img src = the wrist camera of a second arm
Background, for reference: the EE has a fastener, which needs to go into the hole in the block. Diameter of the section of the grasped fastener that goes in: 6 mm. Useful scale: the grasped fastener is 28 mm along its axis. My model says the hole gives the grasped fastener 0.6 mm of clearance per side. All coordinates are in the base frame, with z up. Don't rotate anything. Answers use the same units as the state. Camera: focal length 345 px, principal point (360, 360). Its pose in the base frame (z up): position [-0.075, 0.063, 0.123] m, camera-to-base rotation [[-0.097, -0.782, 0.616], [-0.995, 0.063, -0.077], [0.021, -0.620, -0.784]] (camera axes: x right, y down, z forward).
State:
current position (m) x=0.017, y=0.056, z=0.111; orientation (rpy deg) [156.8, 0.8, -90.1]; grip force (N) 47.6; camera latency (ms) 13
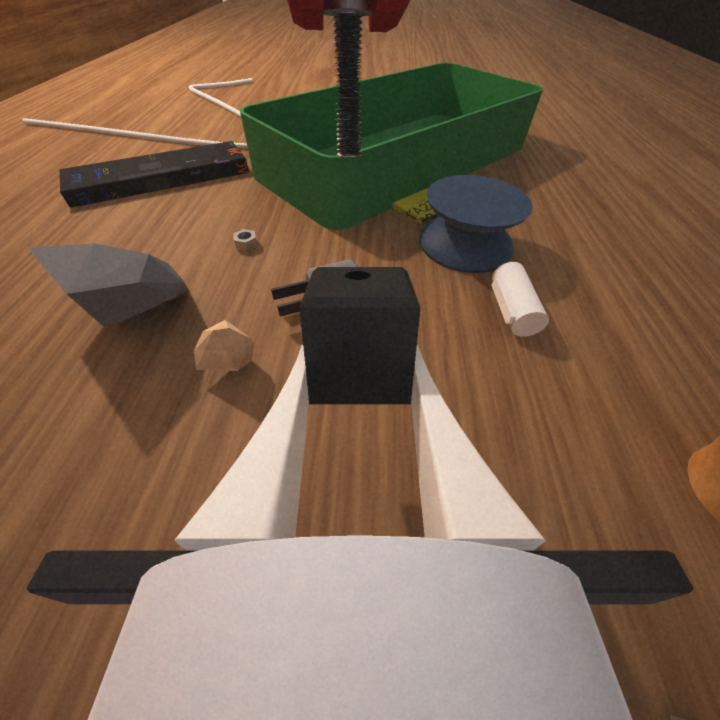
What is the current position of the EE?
x=0.017, y=0.056, z=0.111

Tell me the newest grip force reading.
47.6 N
